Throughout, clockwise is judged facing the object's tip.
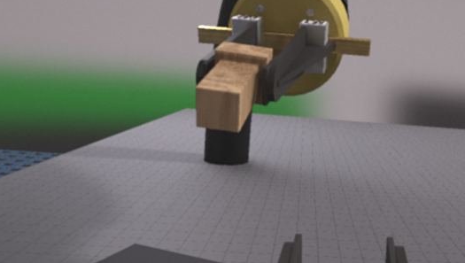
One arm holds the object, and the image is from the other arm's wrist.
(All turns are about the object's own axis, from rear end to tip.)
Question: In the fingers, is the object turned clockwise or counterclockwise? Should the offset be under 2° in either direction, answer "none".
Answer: Clockwise
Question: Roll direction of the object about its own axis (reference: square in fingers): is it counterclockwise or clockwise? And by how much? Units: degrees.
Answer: Clockwise, 5°
